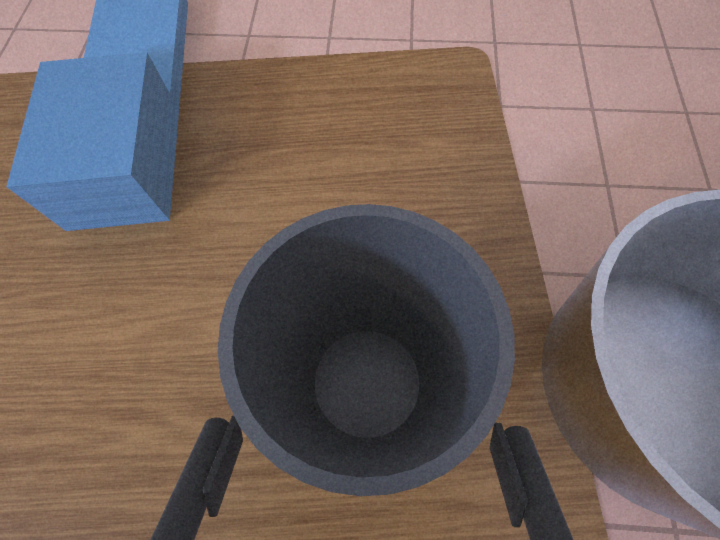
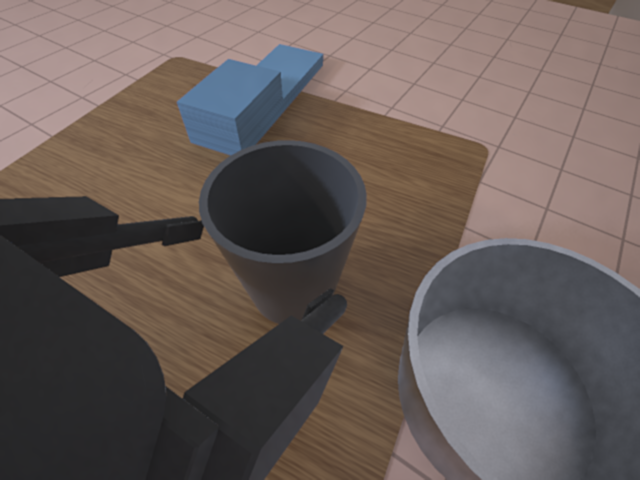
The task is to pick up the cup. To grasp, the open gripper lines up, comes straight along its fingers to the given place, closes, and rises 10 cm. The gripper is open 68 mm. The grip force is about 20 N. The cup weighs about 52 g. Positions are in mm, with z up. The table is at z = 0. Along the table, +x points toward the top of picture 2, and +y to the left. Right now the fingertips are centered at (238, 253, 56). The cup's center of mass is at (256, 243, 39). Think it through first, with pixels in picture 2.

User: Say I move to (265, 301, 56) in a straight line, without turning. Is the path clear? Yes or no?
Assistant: Path of the gripper's tip: (261, 261) to (169, 215)
Height above the table: 56 mm to 56 mm
After 9 mm, a finger hits the cup at (311, 279).
Answer: No
